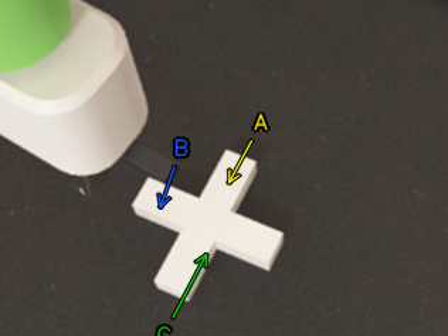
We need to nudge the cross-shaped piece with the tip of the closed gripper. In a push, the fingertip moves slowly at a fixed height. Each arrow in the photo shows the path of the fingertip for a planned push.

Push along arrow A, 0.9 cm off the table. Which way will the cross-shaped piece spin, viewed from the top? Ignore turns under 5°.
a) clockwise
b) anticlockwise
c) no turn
c
